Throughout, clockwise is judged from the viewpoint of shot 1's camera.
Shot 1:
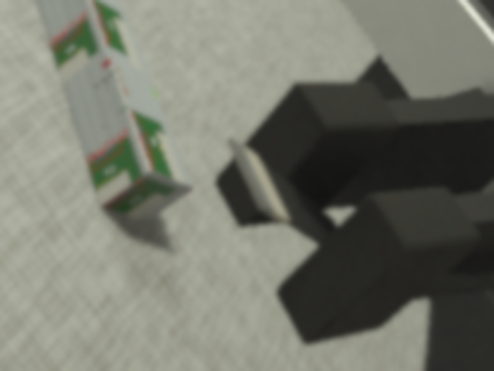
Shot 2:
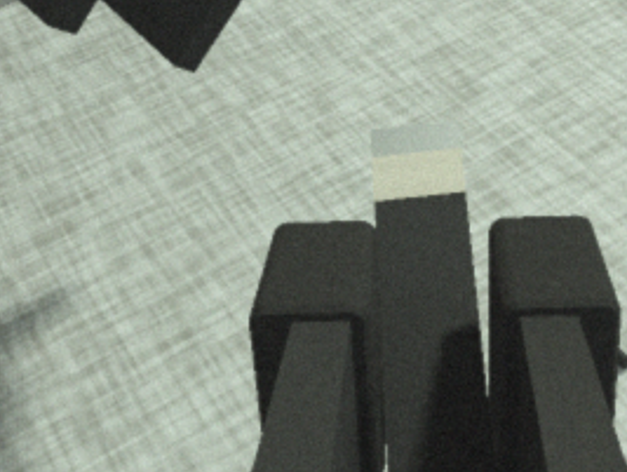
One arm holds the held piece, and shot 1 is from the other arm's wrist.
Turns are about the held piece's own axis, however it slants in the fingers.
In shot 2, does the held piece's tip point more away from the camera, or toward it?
Away

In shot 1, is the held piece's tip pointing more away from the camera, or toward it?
Toward
